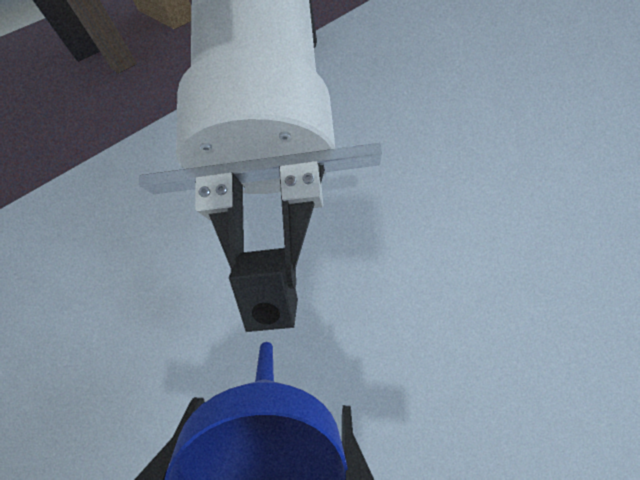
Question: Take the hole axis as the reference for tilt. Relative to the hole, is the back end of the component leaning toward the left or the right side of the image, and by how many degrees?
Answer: Toward the right side, 5 degrees

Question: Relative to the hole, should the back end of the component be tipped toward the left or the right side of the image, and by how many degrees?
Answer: Toward the left side, 5 degrees

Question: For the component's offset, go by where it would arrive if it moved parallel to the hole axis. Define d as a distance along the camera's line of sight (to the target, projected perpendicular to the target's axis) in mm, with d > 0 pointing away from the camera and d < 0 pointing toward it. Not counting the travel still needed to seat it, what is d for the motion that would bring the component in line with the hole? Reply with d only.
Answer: -9.1

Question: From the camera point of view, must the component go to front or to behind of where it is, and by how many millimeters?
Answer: To front, 9.1 mm

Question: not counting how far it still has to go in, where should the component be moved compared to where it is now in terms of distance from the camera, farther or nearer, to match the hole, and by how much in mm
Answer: nearer, 9.1 mm

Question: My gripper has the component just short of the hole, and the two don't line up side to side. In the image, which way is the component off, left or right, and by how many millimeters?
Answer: Right, 3.3 mm

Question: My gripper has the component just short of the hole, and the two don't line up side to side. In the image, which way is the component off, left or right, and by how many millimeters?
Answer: Right, 3.3 mm

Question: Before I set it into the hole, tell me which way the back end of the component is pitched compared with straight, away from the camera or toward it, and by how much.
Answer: Toward the camera by 15°

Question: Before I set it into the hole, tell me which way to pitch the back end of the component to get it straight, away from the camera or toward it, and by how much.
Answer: Away from the camera by 15°
